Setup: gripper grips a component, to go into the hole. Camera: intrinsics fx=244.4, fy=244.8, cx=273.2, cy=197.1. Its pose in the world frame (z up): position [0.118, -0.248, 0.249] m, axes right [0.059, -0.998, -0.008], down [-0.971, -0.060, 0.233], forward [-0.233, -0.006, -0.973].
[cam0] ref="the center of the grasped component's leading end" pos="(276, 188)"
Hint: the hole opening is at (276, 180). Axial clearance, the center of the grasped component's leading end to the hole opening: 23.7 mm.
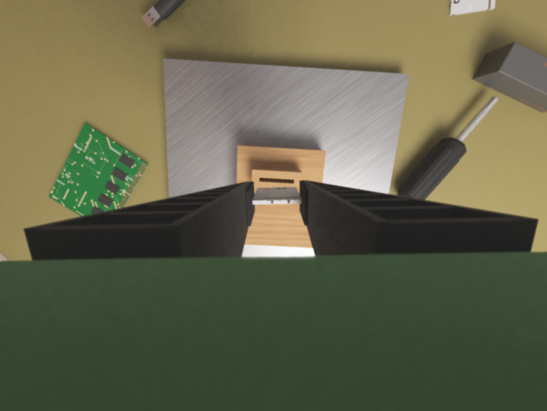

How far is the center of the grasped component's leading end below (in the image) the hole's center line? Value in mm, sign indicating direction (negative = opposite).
+1.2

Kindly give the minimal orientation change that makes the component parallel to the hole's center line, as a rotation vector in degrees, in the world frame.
[0, 0, 0]

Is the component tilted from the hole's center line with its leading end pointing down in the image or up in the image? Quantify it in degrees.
0 degrees

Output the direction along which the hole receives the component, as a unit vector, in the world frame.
[0.00, 0.00, -1.00]

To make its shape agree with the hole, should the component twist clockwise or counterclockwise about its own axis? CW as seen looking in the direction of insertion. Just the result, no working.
clockwise

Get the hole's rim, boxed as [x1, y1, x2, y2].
[259, 177, 294, 183]

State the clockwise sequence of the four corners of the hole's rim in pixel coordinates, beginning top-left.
(259, 177), (294, 179), (293, 183), (259, 181)

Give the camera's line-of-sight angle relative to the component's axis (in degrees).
11 degrees

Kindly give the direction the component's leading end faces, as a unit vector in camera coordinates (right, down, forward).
[0.01, -0.23, 0.97]

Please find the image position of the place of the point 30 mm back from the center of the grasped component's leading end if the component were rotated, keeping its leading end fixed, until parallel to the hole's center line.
(276, 200)

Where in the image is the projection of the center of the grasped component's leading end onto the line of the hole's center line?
(276, 187)

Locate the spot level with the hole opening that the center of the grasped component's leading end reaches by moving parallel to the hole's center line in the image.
(276, 182)
